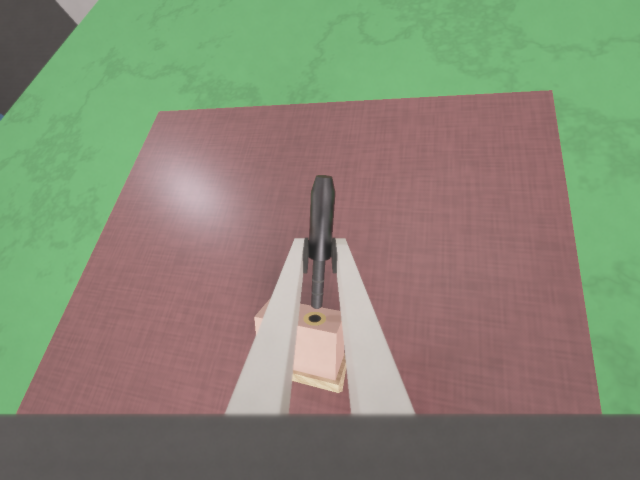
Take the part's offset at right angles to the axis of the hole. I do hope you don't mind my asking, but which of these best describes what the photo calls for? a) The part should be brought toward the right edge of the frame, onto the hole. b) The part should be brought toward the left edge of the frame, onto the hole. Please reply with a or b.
b

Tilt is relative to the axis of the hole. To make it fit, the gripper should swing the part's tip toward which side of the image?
Right

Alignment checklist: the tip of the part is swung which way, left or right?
left

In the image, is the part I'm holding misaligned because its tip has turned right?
No
